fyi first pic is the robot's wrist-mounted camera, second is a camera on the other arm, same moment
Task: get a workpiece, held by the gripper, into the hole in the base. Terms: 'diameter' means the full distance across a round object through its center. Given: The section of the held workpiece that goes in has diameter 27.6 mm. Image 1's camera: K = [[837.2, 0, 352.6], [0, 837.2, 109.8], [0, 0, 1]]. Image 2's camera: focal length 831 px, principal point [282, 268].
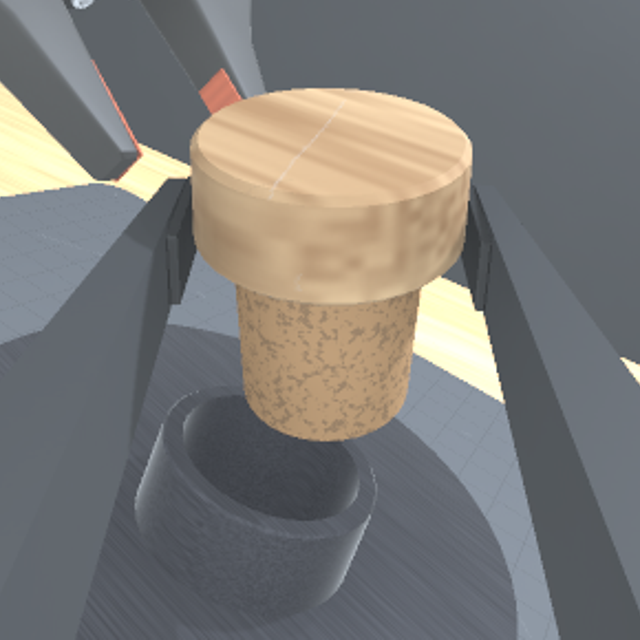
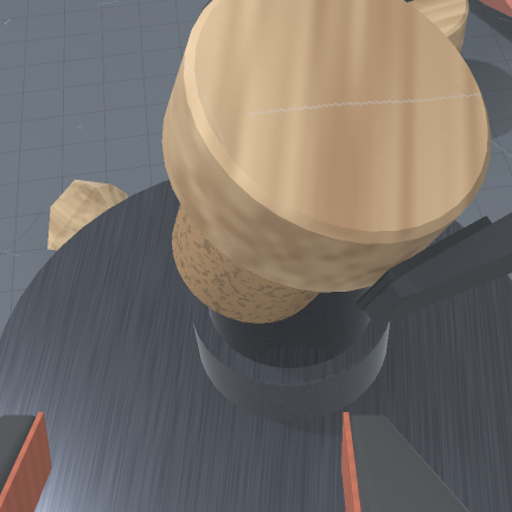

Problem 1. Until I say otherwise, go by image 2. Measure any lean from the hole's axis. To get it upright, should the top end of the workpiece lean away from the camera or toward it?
away

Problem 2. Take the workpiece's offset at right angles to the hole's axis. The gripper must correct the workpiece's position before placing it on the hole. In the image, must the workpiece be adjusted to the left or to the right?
To the right

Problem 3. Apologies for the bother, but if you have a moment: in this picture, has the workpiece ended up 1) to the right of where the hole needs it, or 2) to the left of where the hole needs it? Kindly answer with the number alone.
2

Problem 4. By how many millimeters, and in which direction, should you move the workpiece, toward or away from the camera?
1.5 mm toward the camera

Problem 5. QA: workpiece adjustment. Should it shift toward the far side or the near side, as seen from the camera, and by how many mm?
Near side, 1.5 mm

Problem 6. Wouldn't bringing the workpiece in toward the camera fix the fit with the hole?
Yes

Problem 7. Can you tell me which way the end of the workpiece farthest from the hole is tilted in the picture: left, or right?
Right
